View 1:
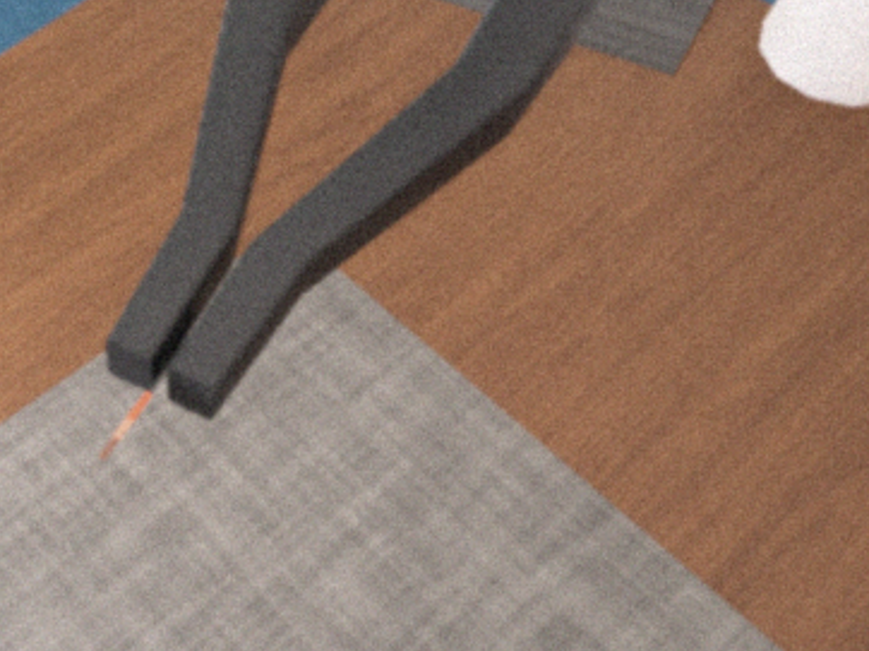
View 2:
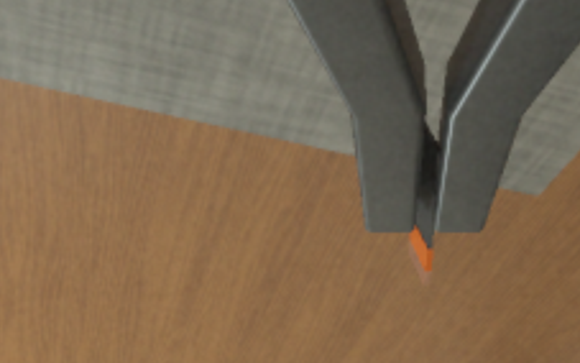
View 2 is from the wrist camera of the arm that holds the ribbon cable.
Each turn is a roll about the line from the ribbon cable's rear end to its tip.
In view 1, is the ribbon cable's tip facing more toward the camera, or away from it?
toward
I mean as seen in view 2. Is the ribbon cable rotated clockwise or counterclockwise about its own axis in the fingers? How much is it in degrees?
20° counterclockwise
